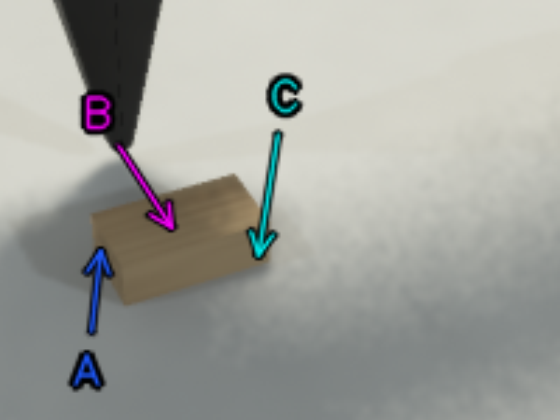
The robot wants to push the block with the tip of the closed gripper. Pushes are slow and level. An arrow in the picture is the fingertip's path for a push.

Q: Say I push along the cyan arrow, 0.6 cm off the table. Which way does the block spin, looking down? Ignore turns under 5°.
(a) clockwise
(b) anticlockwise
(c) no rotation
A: a
